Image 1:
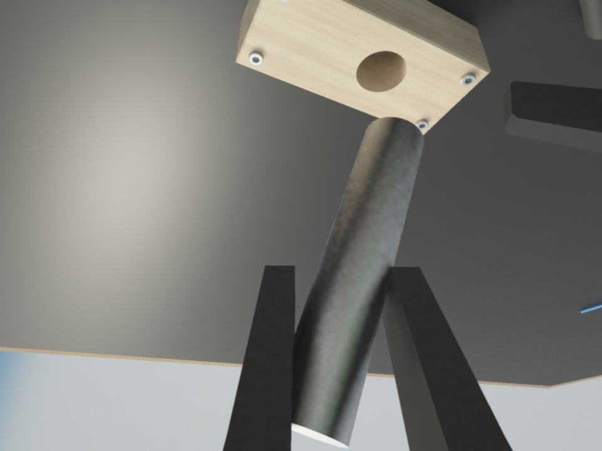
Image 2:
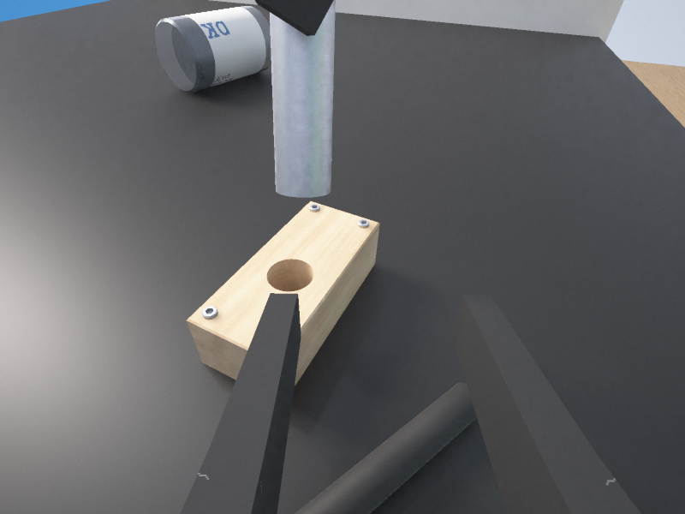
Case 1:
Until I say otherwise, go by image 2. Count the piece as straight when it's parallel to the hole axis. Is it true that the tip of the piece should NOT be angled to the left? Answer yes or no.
yes
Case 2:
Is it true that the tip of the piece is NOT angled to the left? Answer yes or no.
no
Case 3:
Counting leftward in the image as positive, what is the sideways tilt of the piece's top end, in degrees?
-3°
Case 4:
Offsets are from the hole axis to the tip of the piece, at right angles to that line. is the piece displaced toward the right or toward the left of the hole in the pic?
toward the right
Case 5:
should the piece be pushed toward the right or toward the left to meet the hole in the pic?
toward the left
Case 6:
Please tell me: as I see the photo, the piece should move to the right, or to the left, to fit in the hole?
To the left
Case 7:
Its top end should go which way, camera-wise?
Toward the camera.
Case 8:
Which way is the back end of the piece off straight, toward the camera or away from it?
Away from the camera, by 18°.
